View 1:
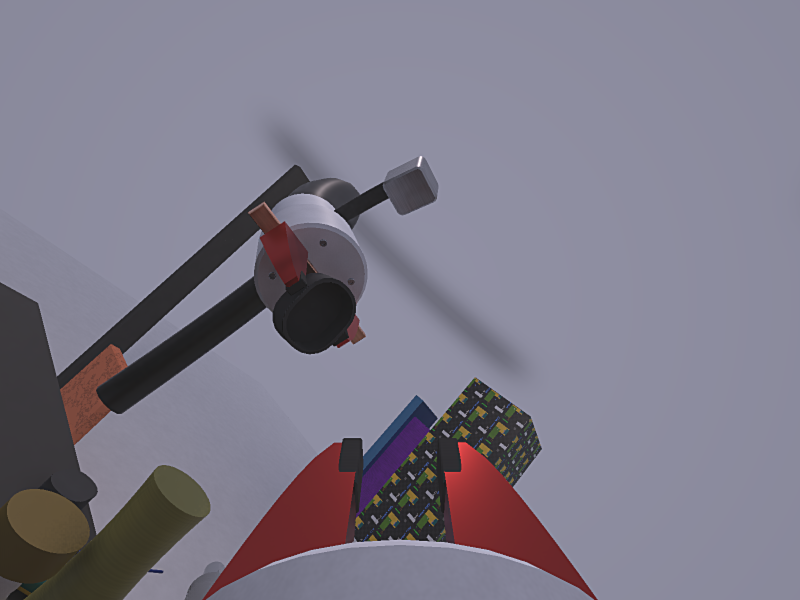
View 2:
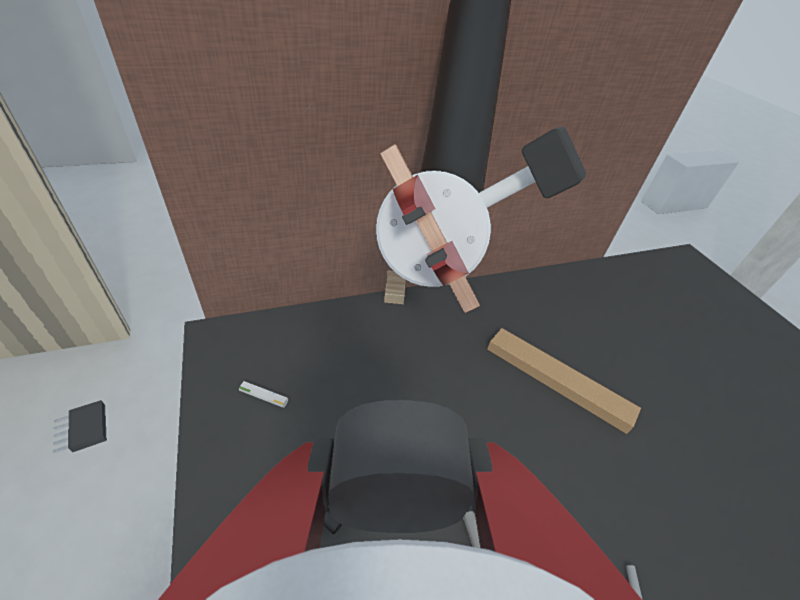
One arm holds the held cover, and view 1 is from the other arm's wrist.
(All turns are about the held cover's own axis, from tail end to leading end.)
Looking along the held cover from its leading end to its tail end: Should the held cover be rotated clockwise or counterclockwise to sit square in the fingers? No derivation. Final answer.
Clockwise
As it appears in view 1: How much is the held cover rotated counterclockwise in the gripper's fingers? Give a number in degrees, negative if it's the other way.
5
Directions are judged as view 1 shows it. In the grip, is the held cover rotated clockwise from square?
No
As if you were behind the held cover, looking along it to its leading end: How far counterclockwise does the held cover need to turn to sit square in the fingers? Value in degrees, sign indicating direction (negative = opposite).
5
